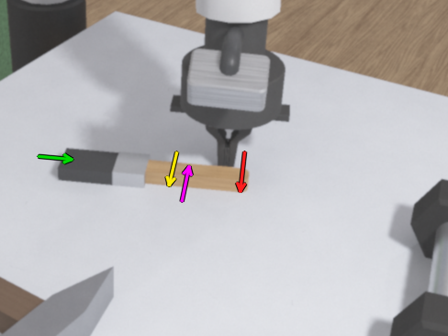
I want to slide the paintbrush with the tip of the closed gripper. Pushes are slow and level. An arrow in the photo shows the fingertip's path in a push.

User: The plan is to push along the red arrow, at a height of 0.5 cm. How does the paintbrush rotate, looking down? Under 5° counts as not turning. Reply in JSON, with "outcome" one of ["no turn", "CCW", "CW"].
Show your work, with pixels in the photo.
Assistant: The push goes from (244, 152) to (240, 190).
In the photo, it goes mostly down.
The center of mass is at (144, 171).
The push's line passes right of the center of mass.
Pushing down, right of the center of mass, turns it clockwise.
Answer: {"outcome": "CW"}
